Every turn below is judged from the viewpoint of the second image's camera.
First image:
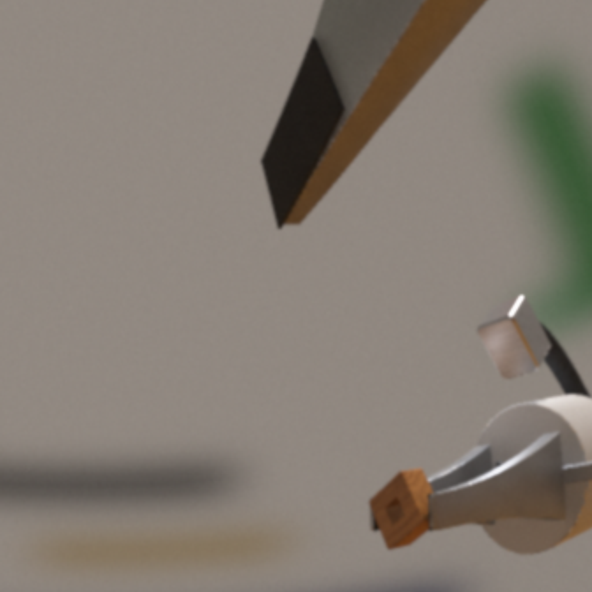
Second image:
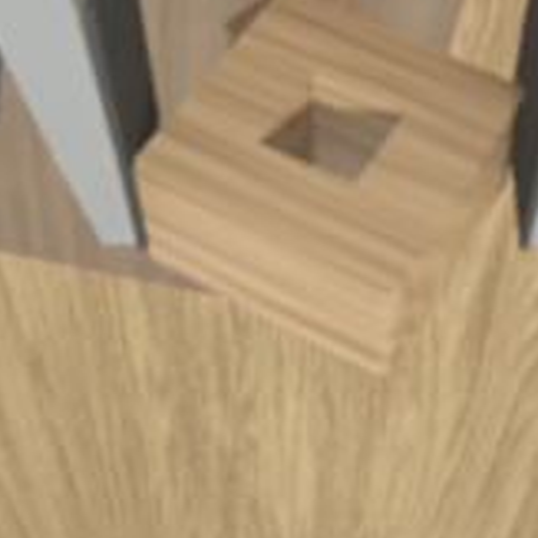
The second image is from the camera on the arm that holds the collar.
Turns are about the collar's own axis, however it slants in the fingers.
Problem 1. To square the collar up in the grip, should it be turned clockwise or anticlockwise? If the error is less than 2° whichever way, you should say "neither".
Anticlockwise

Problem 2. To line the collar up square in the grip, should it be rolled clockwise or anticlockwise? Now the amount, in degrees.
30° anticlockwise
